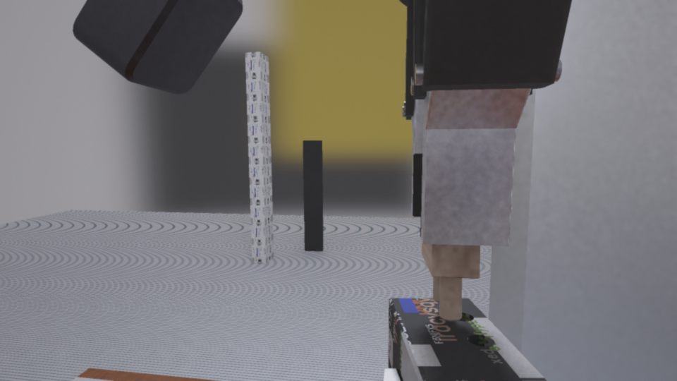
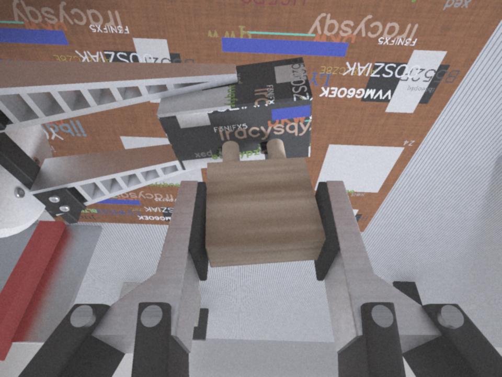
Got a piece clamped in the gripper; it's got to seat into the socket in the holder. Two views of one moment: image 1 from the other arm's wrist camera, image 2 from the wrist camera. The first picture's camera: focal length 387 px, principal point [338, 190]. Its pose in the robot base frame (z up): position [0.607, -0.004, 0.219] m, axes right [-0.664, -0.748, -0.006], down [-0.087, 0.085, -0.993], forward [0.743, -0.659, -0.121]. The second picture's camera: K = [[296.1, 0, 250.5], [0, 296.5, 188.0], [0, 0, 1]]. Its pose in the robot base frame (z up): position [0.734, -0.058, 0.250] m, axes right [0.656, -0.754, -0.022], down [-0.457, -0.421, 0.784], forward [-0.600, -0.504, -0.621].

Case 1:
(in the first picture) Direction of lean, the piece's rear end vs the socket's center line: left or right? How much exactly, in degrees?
Left, 1°
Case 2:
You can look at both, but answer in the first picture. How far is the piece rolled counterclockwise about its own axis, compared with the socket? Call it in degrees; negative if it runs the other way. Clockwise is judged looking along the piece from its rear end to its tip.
-7
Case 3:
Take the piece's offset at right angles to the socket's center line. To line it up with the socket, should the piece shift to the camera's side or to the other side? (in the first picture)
the camera's side
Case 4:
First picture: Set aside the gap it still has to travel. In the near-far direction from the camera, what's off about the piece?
It's too far from the camera.
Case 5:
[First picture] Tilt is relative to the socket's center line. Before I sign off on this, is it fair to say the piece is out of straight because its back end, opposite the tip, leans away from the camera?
Yes
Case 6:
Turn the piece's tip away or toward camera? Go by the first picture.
away
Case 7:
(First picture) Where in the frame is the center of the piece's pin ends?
[446, 308]
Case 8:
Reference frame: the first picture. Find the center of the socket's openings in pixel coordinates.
[471, 327]
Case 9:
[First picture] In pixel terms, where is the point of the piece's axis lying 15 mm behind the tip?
[446, 262]
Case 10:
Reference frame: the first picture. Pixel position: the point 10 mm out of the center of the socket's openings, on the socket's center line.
[471, 296]
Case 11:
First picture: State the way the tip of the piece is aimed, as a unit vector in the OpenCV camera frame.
[-0.01, 1.00, 0.02]
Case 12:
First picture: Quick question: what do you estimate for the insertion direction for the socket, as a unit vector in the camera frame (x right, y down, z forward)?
[0.00, 1.00, 0.08]
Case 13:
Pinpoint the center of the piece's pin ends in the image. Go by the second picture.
[252, 144]
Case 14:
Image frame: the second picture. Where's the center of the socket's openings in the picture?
[245, 150]
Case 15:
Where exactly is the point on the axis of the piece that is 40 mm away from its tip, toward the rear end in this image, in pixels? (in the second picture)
[263, 235]
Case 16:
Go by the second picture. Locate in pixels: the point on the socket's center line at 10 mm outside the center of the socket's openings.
[245, 167]
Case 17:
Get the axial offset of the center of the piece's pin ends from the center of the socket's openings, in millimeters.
4.6 mm
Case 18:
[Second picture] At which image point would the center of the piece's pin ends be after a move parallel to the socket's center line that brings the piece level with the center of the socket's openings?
[252, 137]
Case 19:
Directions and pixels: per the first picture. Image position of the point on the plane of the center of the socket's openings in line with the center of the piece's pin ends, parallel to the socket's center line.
[445, 322]
